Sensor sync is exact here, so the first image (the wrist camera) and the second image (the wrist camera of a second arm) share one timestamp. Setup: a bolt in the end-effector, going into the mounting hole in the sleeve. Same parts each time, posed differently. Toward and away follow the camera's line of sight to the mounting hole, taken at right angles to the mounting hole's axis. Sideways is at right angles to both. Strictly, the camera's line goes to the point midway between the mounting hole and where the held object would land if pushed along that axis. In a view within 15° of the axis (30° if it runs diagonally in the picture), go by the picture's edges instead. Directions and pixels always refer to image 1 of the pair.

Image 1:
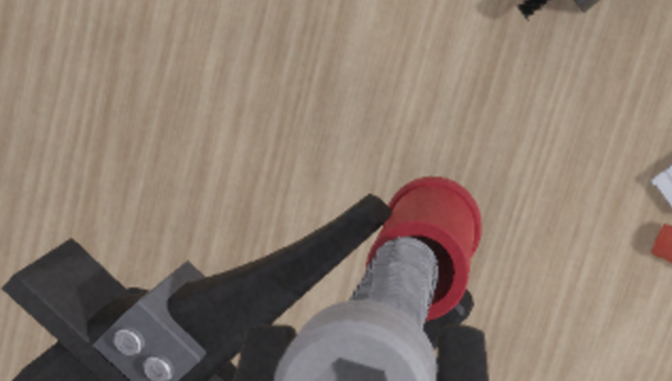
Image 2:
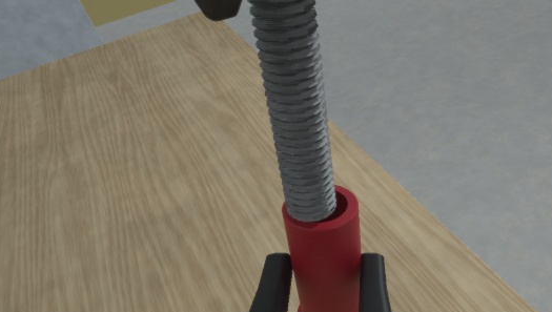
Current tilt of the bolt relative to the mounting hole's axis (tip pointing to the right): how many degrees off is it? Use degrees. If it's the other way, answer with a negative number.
0.3
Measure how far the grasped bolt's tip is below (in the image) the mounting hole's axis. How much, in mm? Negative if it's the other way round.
-0.7
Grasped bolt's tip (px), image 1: (405, 268)
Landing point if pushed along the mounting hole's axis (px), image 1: (405, 268)

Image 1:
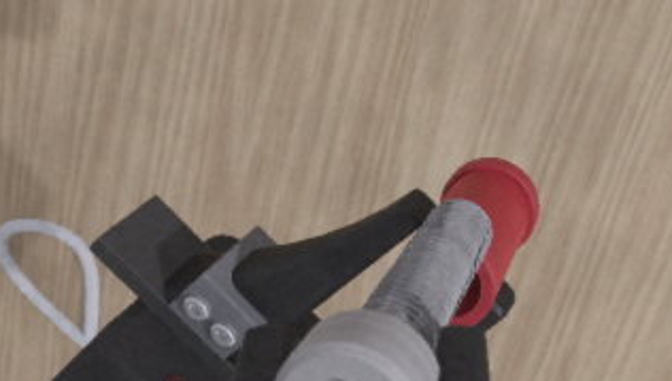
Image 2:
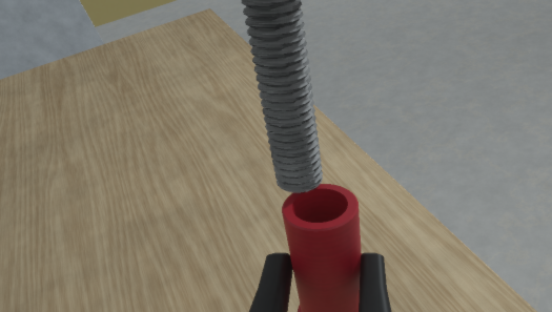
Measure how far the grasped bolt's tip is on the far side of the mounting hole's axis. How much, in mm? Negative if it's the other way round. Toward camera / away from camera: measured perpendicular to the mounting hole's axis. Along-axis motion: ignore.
-11.2
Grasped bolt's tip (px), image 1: (460, 229)
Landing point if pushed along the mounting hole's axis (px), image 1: (460, 229)
